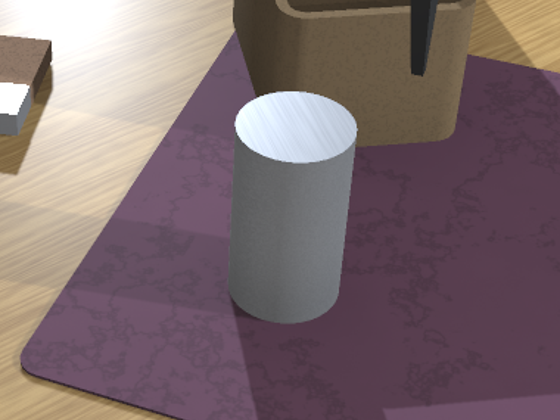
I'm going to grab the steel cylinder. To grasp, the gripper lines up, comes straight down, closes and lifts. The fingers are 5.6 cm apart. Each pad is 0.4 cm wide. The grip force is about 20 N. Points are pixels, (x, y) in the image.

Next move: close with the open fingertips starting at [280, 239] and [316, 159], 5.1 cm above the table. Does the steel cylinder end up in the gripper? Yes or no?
Yes
